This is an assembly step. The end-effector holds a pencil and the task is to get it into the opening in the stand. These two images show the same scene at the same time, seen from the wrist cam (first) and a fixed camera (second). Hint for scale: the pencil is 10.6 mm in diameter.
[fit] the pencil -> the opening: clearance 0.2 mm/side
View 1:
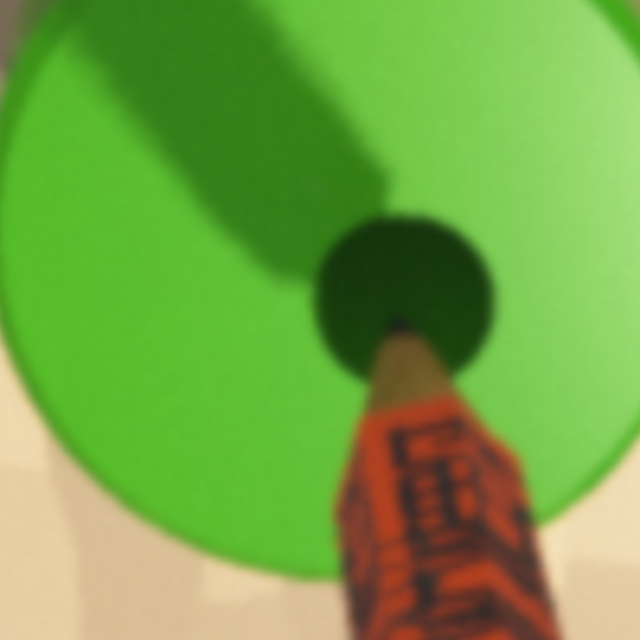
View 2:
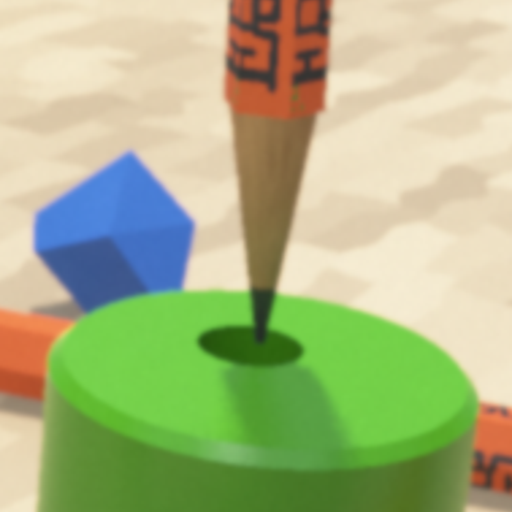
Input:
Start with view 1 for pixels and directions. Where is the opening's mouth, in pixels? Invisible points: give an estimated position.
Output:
[404, 303]
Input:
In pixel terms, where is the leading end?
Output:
[397, 324]
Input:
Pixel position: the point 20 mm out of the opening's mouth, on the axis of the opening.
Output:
[410, 427]
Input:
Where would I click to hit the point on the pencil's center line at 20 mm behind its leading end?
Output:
[420, 448]
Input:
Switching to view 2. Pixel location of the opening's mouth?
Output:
[250, 345]
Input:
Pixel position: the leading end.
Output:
[260, 341]
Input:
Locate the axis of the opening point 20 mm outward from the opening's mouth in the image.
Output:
[270, 159]
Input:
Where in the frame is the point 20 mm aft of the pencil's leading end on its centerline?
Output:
[271, 154]
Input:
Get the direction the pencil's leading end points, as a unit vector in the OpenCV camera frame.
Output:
[-0.06, 0.97, 0.24]
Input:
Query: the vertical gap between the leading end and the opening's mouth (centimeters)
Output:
0.02 cm
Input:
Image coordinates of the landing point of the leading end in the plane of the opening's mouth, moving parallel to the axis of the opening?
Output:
[259, 343]
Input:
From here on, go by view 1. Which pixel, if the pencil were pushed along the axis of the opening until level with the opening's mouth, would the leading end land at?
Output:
[397, 323]
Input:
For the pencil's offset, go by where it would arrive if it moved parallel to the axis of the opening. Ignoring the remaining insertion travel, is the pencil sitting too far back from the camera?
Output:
Yes.
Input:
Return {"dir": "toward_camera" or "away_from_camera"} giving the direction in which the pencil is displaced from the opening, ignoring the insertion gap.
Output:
{"dir": "away_from_camera"}
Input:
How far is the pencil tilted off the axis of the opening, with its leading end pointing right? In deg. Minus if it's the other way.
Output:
-2.7
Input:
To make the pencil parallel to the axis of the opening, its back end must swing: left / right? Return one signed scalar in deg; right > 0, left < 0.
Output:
-2.7
